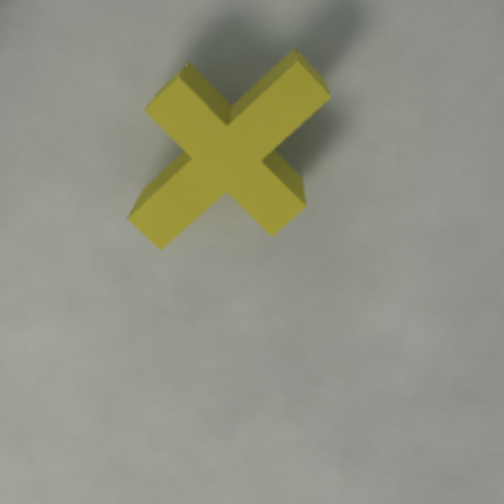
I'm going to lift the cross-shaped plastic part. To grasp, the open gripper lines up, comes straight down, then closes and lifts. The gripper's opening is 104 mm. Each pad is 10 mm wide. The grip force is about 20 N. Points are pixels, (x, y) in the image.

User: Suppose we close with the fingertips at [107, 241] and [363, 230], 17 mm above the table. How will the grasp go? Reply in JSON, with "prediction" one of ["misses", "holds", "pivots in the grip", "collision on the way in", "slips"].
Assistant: {"prediction": "slips"}
